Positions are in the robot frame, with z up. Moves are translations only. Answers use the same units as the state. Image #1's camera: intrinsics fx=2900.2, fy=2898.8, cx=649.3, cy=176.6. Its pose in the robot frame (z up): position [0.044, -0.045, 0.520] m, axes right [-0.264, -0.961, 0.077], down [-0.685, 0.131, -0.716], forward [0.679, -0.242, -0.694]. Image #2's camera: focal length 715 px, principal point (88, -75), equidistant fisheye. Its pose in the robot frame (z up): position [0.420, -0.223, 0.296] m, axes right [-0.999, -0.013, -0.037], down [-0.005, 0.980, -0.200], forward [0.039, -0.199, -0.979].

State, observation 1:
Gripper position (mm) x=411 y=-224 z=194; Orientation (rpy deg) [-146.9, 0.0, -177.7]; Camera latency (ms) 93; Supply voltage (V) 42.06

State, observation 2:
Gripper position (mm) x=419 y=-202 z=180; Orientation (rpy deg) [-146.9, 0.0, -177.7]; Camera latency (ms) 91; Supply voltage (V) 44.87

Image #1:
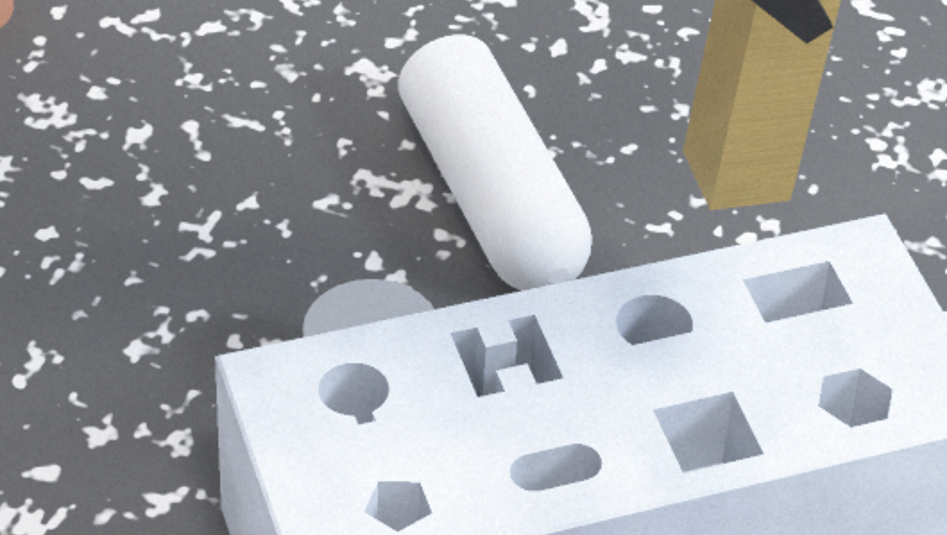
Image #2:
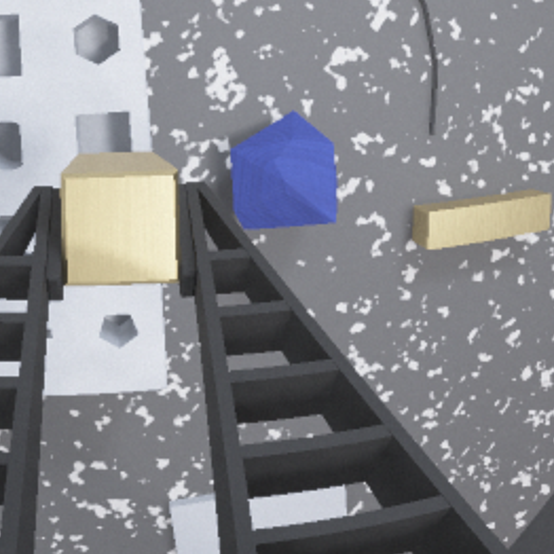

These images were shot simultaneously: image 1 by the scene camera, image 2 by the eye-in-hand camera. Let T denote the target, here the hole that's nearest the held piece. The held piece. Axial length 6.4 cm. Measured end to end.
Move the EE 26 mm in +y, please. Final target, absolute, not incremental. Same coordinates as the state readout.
x=419 y=-176 z=180

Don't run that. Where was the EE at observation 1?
x=411 y=-224 z=194

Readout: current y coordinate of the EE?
-202

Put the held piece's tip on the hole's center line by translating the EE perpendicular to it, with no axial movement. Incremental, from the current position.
x=4 y=-3 z=0
